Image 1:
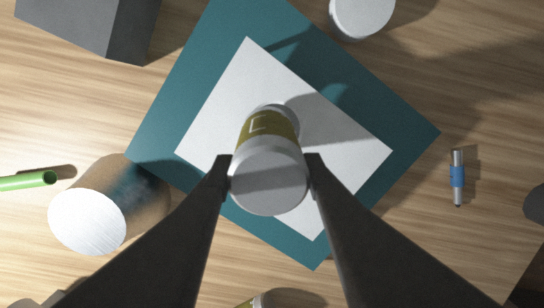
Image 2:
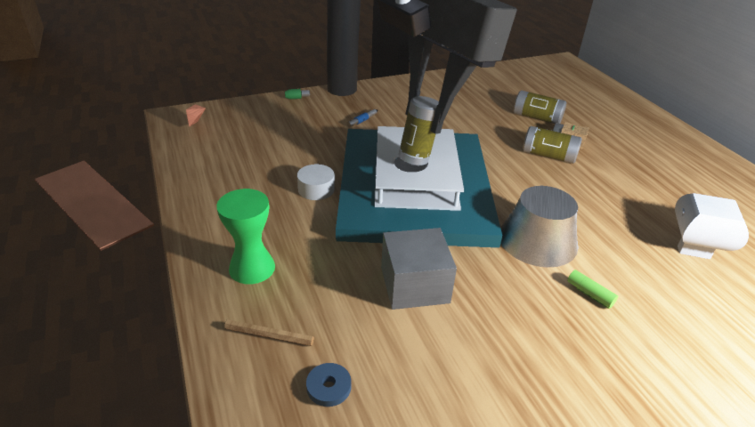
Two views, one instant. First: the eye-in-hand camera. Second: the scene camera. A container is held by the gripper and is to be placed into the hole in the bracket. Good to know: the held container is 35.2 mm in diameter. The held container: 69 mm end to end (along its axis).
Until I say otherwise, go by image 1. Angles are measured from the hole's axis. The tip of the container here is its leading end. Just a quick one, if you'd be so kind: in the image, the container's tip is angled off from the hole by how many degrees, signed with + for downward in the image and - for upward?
-10°
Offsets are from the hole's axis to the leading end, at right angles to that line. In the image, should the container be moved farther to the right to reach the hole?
Yes
